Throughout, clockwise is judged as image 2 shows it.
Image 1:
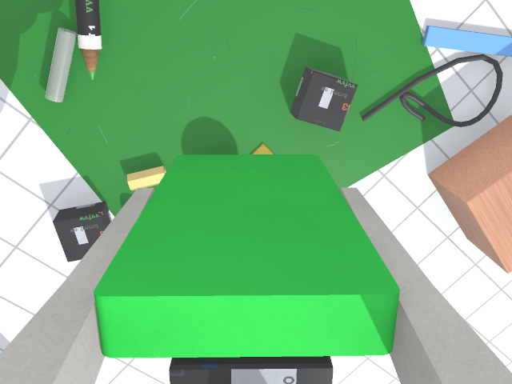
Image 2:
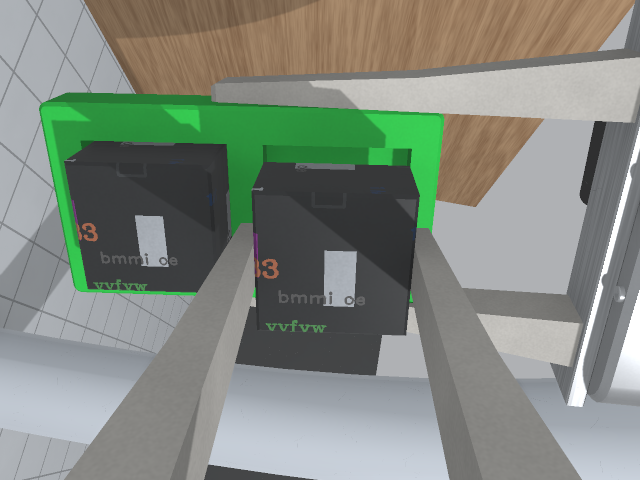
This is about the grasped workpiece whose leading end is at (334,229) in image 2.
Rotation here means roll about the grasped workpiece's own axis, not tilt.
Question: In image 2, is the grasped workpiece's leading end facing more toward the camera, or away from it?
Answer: Away
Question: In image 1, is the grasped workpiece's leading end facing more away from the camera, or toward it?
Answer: Toward
